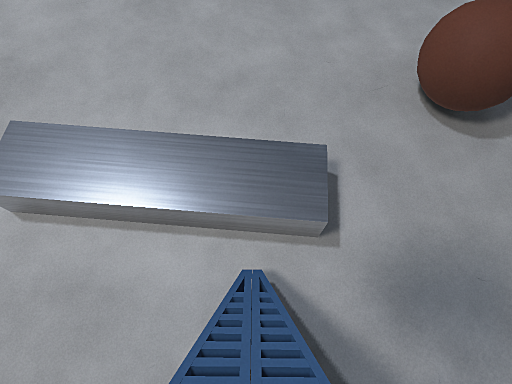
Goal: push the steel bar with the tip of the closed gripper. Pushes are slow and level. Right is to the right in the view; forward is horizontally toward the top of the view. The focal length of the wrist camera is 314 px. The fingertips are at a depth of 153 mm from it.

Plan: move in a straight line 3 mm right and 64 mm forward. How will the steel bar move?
It slides, and turns counterclockwise by about 25° (seen from above).

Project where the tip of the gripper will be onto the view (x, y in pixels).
[257, 169]

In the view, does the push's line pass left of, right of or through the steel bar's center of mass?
Right of it
